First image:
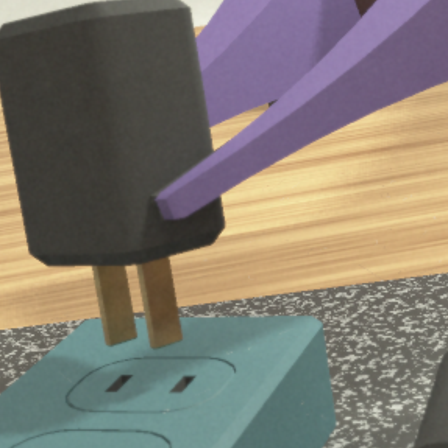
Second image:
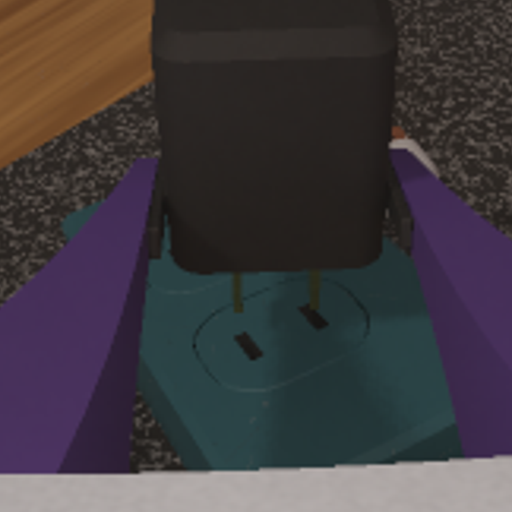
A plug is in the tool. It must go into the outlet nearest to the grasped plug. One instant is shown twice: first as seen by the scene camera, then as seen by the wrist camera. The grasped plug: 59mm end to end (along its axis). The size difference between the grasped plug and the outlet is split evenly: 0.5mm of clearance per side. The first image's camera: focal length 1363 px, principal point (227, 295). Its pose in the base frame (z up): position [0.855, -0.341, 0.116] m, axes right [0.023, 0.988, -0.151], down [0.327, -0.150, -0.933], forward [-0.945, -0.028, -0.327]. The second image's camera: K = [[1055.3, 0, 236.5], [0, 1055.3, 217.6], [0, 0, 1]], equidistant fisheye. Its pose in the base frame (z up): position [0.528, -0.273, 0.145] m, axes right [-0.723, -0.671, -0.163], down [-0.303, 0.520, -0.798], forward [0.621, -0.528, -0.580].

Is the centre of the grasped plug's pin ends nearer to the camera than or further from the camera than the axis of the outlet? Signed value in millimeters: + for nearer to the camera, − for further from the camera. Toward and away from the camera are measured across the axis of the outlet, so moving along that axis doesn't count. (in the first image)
-0.3
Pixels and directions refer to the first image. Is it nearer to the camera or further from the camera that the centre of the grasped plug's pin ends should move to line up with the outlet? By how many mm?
Nearer, 0.3 mm
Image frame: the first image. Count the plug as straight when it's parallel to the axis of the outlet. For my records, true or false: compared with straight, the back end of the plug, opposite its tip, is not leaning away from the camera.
False
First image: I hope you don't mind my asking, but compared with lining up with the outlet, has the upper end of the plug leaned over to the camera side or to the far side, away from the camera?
Far side
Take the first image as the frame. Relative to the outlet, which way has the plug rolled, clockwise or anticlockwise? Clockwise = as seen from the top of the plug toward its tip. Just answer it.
Clockwise
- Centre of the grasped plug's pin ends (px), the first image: (144, 344)
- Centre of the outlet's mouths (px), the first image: (150, 383)
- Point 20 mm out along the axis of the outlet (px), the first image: (131, 279)
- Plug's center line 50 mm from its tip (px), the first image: (95, 62)
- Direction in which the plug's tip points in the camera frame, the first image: [0.16, 0.97, 0.16]
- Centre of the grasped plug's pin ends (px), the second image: (275, 299)
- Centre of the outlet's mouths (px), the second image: (281, 331)
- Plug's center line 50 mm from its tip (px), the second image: (272, 49)
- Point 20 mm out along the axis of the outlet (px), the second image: (264, 240)
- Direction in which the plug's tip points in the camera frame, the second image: [0.03, 0.74, 0.68]
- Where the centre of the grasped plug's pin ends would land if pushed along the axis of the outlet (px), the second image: (281, 332)
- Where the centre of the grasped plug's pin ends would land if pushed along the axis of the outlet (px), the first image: (151, 382)
